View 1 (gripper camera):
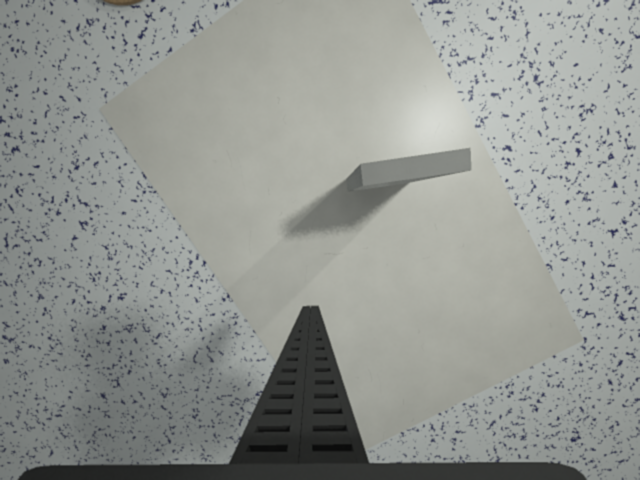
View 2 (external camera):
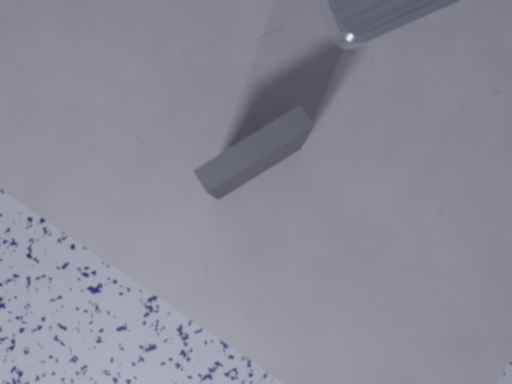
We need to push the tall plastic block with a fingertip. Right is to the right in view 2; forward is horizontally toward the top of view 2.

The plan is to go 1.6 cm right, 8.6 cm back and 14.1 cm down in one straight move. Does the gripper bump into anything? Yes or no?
Yes
